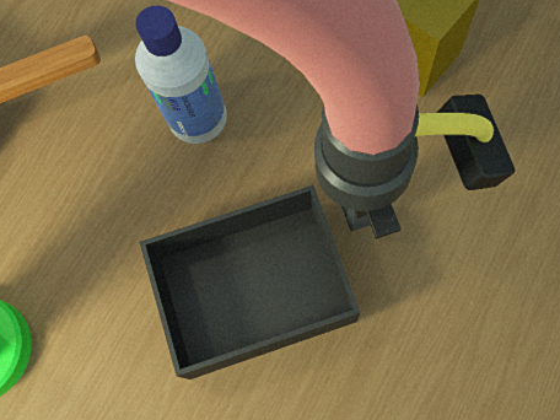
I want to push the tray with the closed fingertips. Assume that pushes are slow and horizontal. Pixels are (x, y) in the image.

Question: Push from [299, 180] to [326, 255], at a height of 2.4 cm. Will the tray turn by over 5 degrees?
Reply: Yes.

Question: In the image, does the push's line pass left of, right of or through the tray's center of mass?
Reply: Right of it

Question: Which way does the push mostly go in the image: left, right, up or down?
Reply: down
